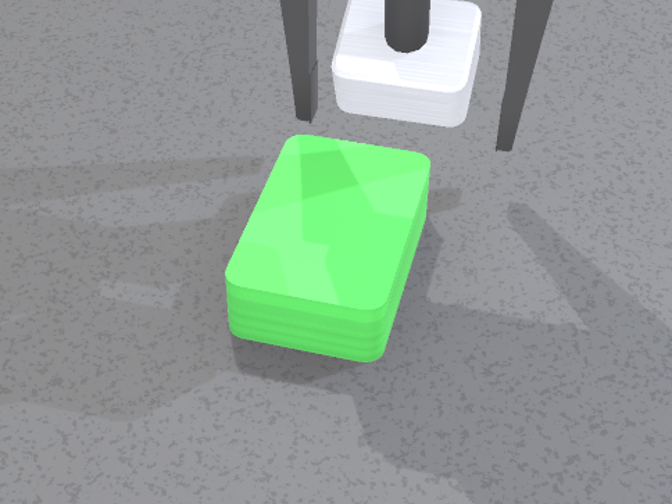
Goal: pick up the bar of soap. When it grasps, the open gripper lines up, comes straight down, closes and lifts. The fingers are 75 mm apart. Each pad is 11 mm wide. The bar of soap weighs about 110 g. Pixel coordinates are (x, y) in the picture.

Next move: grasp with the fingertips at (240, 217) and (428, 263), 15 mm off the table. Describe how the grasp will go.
It's held firmly, and lifts cleanly.
